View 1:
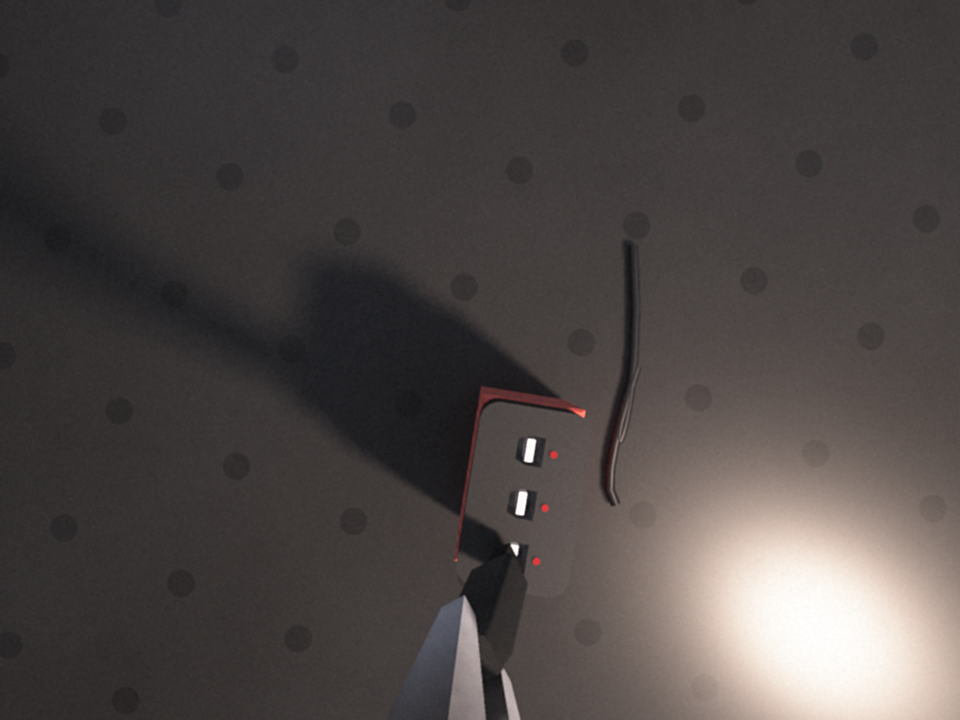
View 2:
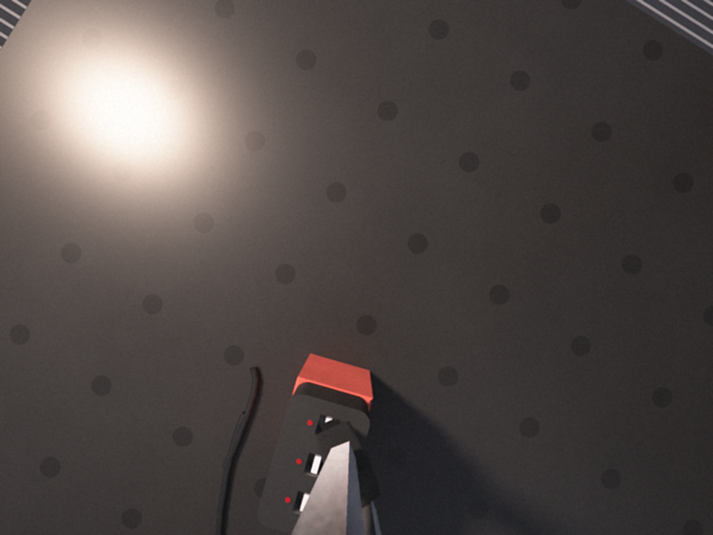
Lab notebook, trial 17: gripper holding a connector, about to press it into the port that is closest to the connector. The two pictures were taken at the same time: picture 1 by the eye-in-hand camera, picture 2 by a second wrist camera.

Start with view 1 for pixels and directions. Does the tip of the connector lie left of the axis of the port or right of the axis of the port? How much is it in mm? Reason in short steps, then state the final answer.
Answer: Tip at (505, 560), port at (513, 557)
Gap along the axis ≈ 2.6 mm
Pushed straight in, it lands at (504, 557)
Its miss has a component of 8.4 px left
Scale that way ≈ 3.55 px/mm
Offset = 8.4 / 3.55 = 2.4 mm
Answer: left, 2.4 mm

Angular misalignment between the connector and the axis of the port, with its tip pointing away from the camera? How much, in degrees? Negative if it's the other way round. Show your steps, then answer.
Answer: Tip at (505, 560)
30 mm back along its center line: (488, 609)
If it were straight, that would be at (510, 602)
The difference has a component of 5.2 px farther from the camera
At about 4.34 px/mm, that's 5.2 / 4.34 = 1.2 mm
Its rear end leans asin(1.2 / 30) = 2° that way, so its tip points closer to the camera
Answer: -2

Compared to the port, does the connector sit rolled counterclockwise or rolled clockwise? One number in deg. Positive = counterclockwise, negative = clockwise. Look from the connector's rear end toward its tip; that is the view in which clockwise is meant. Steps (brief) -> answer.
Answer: Across its tip, its midline runs from (498, 547) to (511, 573)
Matched to the port, that would run from (507, 546) to (502, 574)
So it's rolled about 37° counterclockwise
Answer: 37

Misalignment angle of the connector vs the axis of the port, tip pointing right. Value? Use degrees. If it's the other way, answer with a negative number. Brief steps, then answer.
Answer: Tip at (505, 560)
30 mm back along its center line: (488, 609)
If it were straight, that would be at (510, 602)
The difference has a component of 22.8 px left
At about 4.34 px/mm, that's 22.8 / 4.34 = 5.3 mm
Its rear end leans asin(5.3 / 30) = 10° that way, so its tip points right
Answer: 10

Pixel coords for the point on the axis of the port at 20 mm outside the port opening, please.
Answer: (517, 582)

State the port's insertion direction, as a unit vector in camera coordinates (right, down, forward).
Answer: [0.00, 0.00, 1.00]

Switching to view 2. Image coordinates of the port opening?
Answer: (326, 427)

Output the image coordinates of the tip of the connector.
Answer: (332, 430)

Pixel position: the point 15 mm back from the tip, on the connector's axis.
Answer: (338, 443)

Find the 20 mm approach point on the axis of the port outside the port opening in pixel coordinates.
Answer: (323, 447)

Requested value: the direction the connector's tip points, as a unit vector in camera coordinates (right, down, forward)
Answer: [-0.17, 0.04, 0.98]

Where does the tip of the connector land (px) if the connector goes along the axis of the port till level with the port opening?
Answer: (333, 427)
